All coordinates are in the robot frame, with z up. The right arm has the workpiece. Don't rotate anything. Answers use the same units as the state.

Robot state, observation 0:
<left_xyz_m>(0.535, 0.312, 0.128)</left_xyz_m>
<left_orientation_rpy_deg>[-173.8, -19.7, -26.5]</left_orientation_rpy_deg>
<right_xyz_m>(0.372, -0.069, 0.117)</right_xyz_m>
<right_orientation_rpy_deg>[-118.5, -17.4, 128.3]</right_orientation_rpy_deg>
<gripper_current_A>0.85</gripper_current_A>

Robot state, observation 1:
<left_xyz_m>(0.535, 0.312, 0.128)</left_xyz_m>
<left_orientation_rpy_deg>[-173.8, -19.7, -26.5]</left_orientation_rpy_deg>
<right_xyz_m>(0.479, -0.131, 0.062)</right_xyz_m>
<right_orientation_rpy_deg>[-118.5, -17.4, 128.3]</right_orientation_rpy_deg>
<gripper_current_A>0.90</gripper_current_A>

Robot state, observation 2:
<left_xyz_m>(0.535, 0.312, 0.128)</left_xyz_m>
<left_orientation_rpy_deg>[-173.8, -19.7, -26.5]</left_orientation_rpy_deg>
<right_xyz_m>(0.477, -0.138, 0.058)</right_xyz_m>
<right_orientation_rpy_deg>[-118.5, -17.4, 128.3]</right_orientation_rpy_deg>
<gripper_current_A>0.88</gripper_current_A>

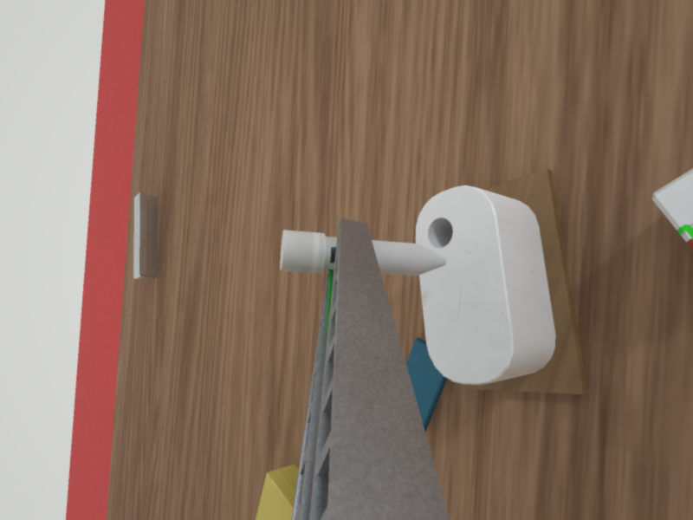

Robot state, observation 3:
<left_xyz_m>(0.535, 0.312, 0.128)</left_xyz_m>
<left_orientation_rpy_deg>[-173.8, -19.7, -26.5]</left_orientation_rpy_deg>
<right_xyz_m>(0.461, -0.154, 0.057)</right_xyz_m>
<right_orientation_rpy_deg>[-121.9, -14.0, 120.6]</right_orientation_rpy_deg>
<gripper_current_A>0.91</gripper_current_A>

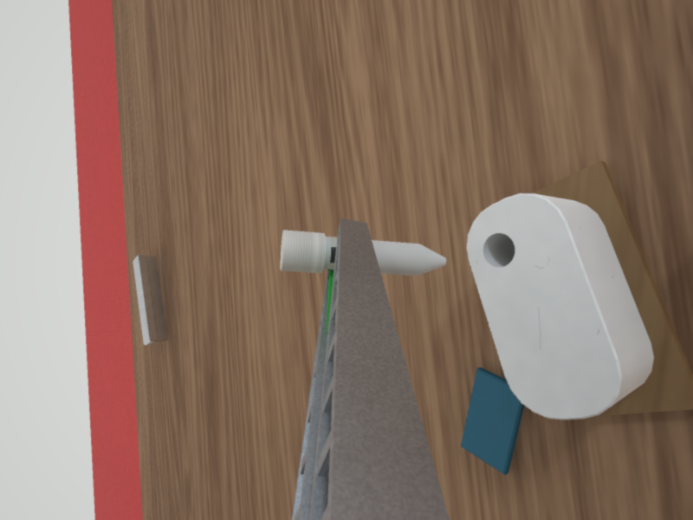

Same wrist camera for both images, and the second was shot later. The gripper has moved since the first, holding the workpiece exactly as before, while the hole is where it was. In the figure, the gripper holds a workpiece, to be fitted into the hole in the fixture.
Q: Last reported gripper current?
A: 0.91 A
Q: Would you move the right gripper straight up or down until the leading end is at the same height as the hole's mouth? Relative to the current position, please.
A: (0.000, 0.000, -0.008)
